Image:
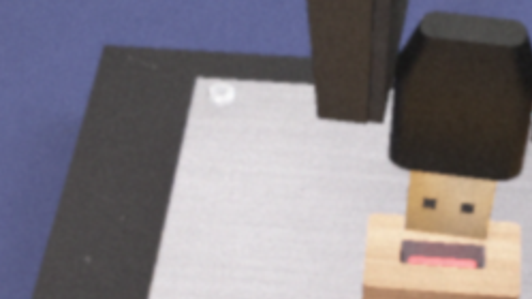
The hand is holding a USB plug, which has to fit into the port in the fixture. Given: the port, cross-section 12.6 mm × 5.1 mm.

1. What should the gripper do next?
Roll the USB plug 5 degrees anticlockwise, as seen from its top. Then guide it straight in.
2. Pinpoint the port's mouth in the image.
(442, 254)
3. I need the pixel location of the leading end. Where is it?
(446, 225)
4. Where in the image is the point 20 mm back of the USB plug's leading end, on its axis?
(462, 110)
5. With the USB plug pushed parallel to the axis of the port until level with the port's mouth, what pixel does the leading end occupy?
(442, 254)
